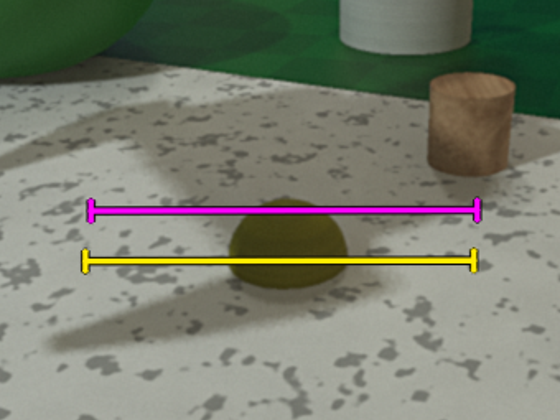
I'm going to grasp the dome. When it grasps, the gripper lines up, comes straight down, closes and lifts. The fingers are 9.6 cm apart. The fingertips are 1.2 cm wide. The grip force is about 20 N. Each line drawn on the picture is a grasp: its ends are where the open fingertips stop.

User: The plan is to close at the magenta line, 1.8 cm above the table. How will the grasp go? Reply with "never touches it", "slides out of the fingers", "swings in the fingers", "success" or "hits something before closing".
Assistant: never touches it
